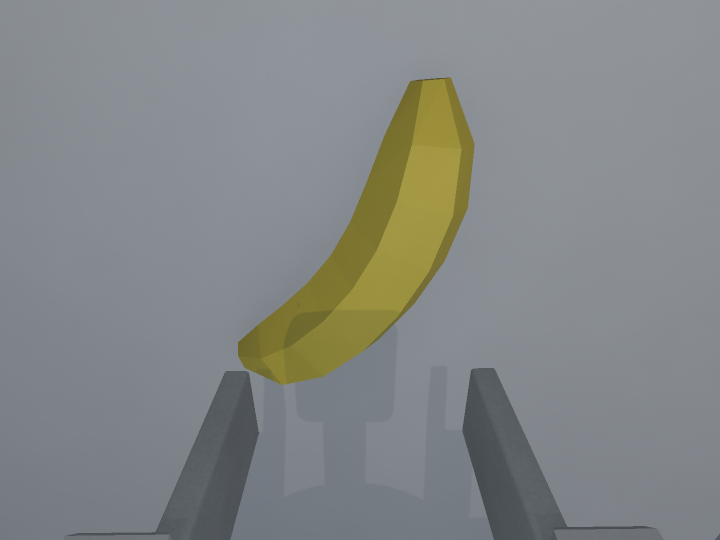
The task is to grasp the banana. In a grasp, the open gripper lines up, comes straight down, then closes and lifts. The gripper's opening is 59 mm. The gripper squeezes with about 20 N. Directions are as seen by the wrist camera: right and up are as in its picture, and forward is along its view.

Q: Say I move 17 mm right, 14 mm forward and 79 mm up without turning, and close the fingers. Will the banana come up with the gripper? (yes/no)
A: yes

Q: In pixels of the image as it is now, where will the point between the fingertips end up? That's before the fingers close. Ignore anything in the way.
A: [414, 135]
